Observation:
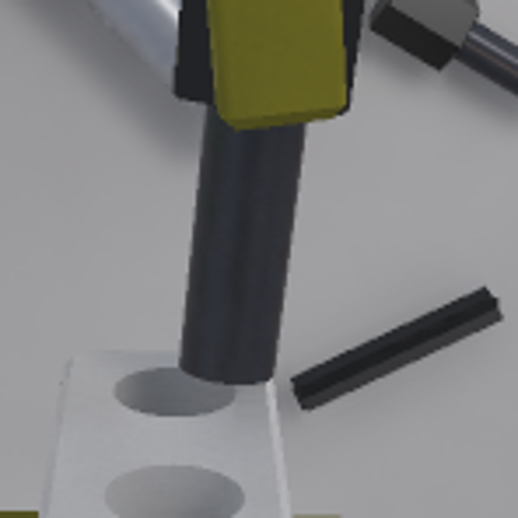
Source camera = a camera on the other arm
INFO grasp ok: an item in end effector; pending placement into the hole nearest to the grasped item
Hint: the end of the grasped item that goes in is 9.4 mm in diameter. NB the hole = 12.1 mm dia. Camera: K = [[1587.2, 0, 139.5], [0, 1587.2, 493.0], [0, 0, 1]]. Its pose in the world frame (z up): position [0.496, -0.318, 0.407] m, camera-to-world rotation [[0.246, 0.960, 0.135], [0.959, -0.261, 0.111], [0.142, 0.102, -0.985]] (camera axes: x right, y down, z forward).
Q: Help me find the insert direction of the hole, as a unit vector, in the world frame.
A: [0.91, -0.19, -0.36]
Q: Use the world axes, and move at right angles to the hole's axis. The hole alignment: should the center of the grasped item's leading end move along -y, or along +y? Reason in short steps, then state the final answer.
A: Move right ≈ -5.0 mm, along [0.27, 0.95, 0.18]
Move farther from the camera ≈ 0.6 mm, along [-0.31, 0.26, -0.91]
y: -5.0 × 0.95 + 0.6 × 0.26 = -4.6 mm
Answer: -y
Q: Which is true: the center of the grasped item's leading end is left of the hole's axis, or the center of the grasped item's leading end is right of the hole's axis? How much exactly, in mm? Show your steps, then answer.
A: Tip at (226, 368), hole at (174, 391)
Gap along the axis ≈ 2.8 mm
Pushed straight in, it lands at (225, 395)
Its miss has a component of 51.0 px right
Scale that way ≈ 10.2 px/mm
Offset = 51.0 / 10.2 = 5.0 mm
Answer: right, 5.0 mm
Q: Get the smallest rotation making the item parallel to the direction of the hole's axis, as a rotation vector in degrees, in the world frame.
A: [3, 3, 5]
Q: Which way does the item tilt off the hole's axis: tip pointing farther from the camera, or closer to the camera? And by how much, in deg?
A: closer, 5°
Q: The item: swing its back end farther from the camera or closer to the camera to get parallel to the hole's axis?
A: closer
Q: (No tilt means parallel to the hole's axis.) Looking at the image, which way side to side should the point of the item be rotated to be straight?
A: Right
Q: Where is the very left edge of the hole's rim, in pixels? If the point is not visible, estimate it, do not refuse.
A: (113, 389)
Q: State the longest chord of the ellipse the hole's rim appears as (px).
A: 123 px
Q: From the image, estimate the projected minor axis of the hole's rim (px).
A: 49 px
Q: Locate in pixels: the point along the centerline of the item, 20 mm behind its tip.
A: (250, 163)
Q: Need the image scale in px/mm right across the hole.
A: 10.2
